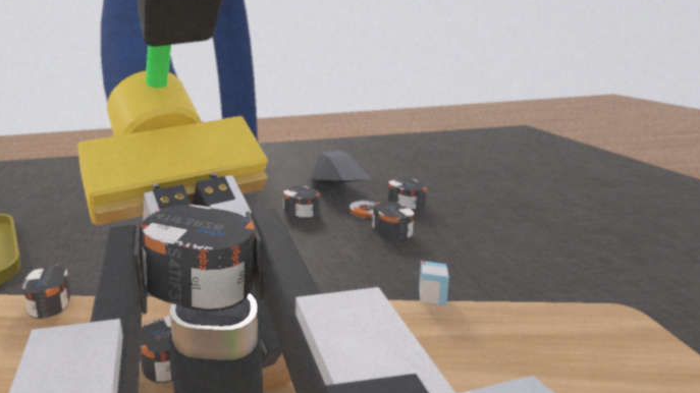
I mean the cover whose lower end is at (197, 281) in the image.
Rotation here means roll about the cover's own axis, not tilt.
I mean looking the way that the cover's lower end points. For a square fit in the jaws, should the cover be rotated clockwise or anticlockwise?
Anticlockwise
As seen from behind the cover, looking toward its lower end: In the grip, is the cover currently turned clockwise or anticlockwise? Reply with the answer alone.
Clockwise
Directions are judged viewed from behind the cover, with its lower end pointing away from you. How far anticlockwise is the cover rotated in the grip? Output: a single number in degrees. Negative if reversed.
-29
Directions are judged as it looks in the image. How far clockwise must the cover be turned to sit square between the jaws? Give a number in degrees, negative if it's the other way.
-29
